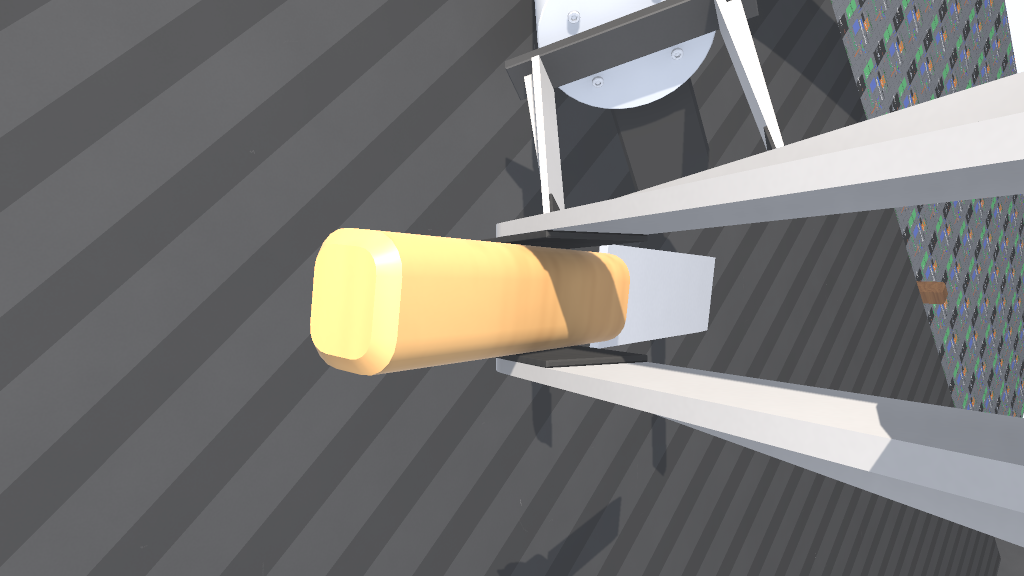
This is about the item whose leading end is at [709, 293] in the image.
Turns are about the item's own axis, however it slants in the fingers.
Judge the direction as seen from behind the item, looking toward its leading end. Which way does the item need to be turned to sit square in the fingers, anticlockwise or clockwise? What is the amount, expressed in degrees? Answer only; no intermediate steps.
6 degrees anticlockwise

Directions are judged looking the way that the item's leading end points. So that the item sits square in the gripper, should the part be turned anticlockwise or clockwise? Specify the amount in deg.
6 degrees anticlockwise
